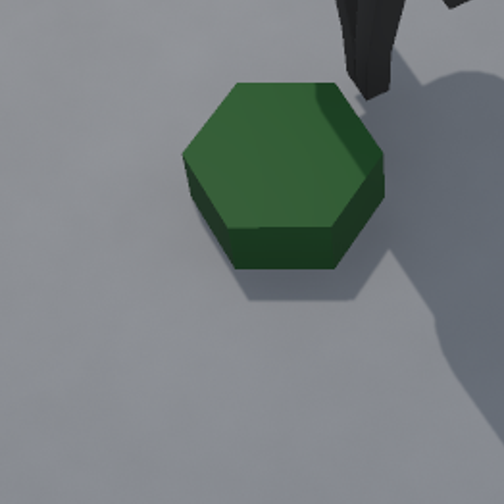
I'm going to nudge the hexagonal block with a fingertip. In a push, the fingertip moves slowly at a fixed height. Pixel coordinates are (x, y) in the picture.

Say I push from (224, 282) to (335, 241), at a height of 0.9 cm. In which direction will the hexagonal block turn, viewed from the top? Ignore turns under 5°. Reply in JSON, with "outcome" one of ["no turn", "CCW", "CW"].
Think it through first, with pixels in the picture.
In the picture, it goes mostly right.
The center of mass is at (285, 175). Projected to the push's height, it's at (286, 183).
The push's line passes below the center of mass.
Pushing right, below the center of mass, turns it counterclockwise.
Answer: {"outcome": "CCW"}
